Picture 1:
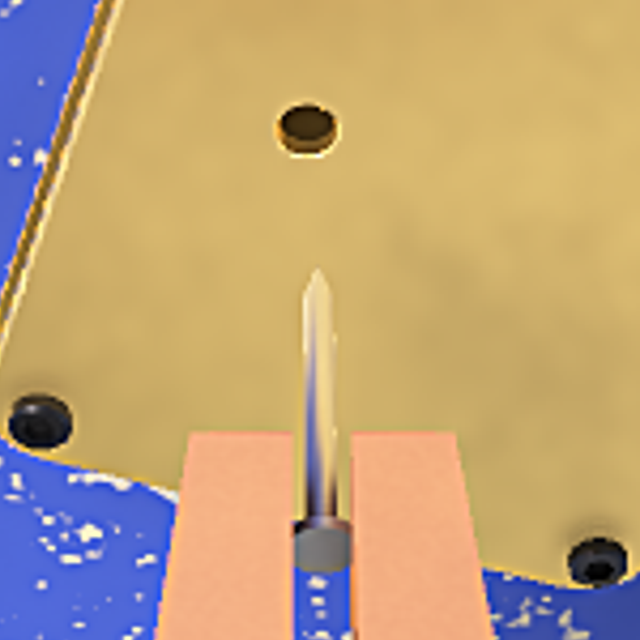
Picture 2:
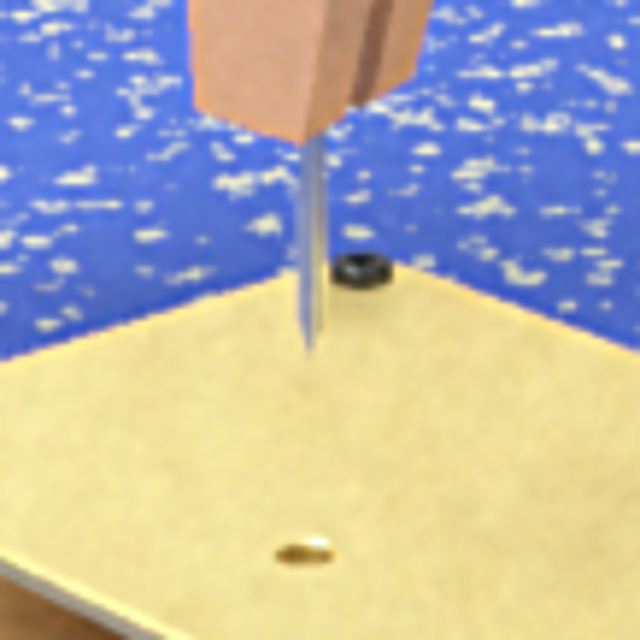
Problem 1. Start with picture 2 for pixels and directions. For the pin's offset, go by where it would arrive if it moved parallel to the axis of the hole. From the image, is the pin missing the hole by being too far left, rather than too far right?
No
